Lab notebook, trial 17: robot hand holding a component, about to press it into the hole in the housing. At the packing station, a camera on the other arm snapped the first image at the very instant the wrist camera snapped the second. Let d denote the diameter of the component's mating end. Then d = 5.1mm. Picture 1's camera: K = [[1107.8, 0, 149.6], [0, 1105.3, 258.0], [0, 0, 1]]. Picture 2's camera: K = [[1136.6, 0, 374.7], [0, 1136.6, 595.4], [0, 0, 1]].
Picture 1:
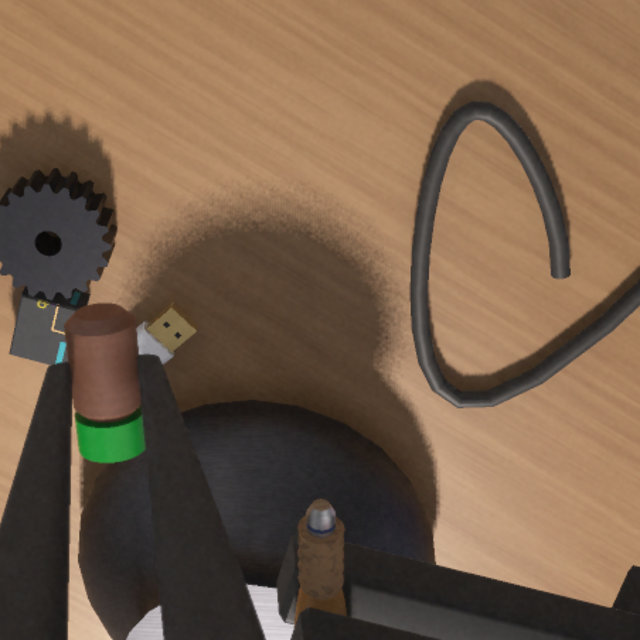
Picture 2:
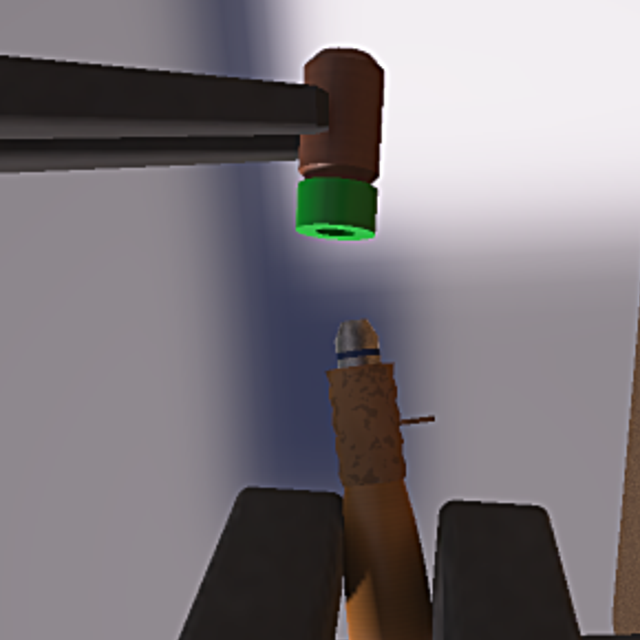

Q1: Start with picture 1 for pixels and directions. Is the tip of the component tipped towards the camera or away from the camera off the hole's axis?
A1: Towards

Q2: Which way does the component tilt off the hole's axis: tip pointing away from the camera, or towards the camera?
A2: Towards

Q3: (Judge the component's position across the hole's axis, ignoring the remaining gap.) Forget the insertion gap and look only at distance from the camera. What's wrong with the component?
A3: Too far from the camera.

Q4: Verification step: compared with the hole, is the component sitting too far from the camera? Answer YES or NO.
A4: YES

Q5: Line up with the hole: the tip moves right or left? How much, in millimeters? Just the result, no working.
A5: 34.3 mm left

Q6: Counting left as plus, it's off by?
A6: -34.3 mm

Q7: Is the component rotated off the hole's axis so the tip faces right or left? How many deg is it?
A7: 1° right
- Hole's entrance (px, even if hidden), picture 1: (113, 445)
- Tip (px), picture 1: (321, 505)
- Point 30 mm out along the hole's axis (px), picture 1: (129, 598)
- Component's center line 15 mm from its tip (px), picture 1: (321, 569)
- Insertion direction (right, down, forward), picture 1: [-0.09, -0.95, -0.31]
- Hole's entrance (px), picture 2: (335, 232)
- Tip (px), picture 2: (354, 321)
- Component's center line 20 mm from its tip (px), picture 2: (375, 493)
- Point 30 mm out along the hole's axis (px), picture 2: (323, 443)
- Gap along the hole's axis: 15.9 mm
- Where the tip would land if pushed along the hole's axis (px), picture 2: (362, 178)
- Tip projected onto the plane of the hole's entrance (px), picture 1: (317, 422)
